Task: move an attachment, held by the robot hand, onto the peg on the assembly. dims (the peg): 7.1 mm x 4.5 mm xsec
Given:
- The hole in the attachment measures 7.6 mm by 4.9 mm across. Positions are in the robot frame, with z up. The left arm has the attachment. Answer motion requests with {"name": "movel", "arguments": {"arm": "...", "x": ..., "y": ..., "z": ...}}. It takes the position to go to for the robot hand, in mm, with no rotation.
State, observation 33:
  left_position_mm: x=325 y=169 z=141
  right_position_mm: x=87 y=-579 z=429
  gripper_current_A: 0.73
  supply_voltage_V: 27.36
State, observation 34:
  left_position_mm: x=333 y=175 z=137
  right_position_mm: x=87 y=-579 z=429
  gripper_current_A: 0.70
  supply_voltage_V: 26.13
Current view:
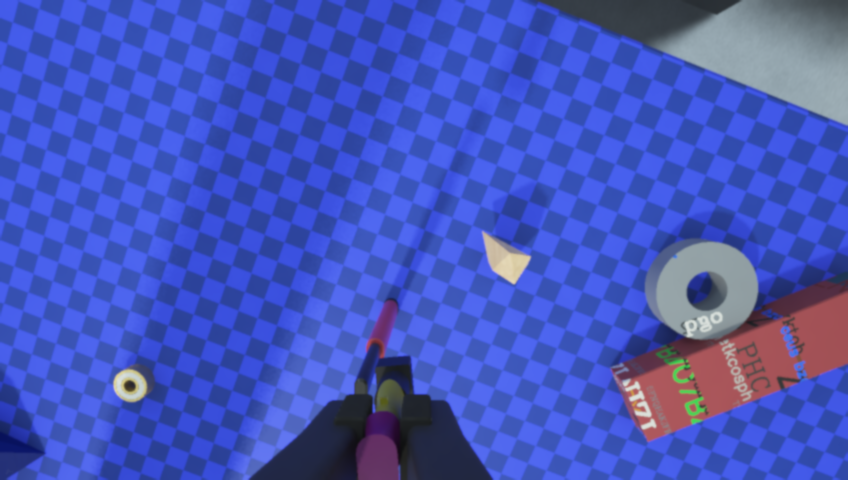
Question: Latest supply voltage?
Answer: 26.13 V

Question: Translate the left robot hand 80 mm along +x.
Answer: {"name": "movel", "arguments": {"arm": "left", "x": 413, "y": 175, "z": 137}}

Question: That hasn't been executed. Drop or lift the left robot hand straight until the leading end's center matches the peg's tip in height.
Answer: {"name": "movel", "arguments": {"arm": "left", "x": 333, "y": 175, "z": 136}}

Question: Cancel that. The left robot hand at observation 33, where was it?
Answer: x=325 y=169 z=141
